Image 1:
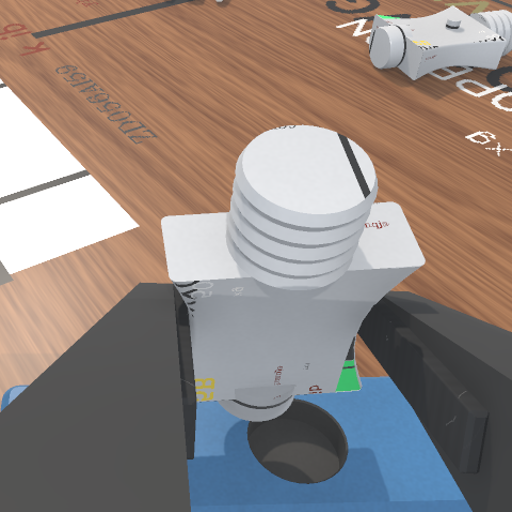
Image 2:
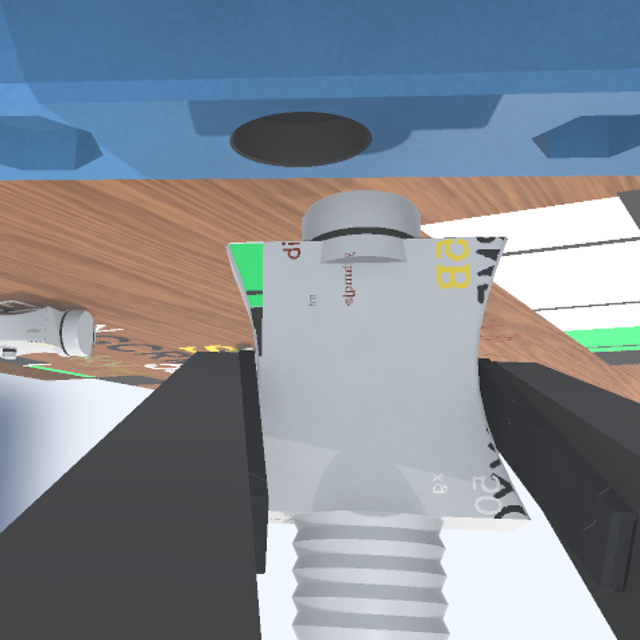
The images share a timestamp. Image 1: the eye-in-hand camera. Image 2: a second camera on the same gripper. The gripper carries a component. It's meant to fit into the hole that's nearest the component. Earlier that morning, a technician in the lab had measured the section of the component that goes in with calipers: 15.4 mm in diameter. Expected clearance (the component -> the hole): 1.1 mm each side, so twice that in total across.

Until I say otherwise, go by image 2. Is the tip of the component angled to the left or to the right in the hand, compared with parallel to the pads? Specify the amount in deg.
0 degrees
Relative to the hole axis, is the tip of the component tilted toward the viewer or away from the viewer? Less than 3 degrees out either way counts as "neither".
away
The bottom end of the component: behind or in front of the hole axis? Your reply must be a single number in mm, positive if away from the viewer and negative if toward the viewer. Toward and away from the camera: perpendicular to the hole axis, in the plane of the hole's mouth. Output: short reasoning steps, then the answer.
Image 2: tip at [360, 215], hole at [299, 141]
Image 1: tip at [252, 384], hole at [297, 438]
Let g be the gap along the axis, d the offset away from image 2's camera, and s the offset to the right in image 2
s ≈ 7.9 mm
In image 2 it looks 9.8 mm out along the axis: 0.92 g + 0.38 d - 0.01 s = 9.8
In image 1 it looks 6.6 mm out along the axis: 0.59 g + 0.72 d - 0.37 s = 6.6
Solving: g = 8.0 mm, d = 6.7 mm
Final answer: +6.7
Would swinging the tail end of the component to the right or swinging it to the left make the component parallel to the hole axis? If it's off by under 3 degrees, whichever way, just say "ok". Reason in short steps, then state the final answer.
Tip at [360, 215]
50 mm back along its center line: [368, 612]
If it were straight, that would be at [360, 608]
The difference has a component of 6.0 px to the right
At about 8.7 px/mm, that's 6.0 / 8.7 = 0.7 mm
Its tail end leans asin(0.7 / 50) = 1° that way, so its tip points to the left
Final answer: ok
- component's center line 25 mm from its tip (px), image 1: [272, 303]
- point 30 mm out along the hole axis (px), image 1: [327, 326]
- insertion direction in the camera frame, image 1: [0.02, 0.75, 0.66]
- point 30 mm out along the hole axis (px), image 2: [296, 372]
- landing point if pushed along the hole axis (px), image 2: [360, 159]
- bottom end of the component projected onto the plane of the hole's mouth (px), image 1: [247, 411]
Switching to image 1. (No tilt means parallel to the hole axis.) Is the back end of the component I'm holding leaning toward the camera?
Yes.
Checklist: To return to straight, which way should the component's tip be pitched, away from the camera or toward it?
The tip should be pitched 8° toward the camera.
